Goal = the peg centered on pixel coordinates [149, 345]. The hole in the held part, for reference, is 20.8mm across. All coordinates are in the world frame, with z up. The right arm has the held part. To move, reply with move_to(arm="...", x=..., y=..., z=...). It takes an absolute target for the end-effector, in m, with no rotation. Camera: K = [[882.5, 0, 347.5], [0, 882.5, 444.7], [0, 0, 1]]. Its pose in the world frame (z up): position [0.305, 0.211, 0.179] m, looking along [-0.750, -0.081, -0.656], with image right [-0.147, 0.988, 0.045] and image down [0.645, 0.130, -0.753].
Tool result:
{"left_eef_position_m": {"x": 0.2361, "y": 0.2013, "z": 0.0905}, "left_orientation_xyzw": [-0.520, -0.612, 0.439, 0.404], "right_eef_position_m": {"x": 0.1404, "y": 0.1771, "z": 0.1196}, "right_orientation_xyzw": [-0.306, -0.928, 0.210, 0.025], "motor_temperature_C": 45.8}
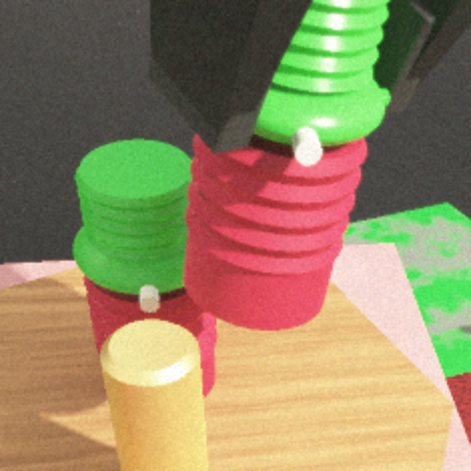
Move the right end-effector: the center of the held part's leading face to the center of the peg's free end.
move_to(arm="right", x=0.1606, y=0.1592, z=0.1150)
